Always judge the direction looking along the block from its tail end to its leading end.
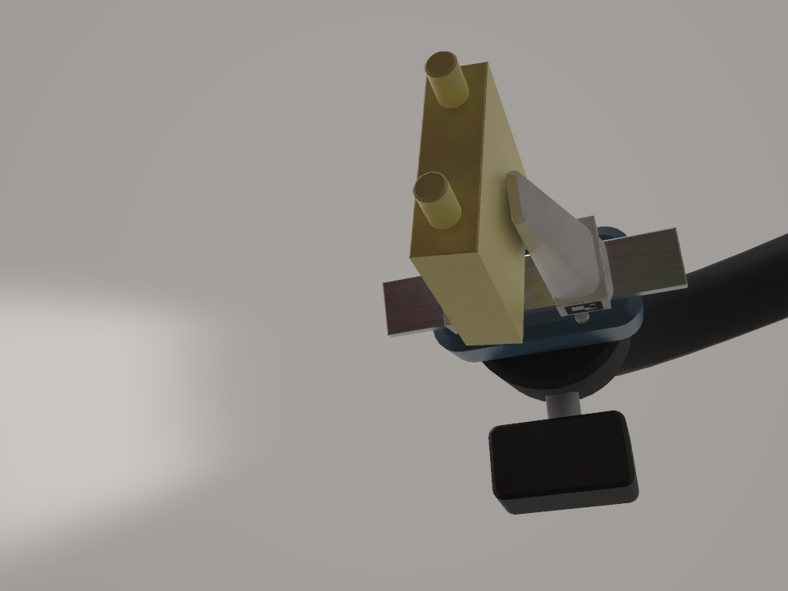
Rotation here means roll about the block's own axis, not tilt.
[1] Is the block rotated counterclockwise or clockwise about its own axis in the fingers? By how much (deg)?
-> Counterclockwise, 7 degrees
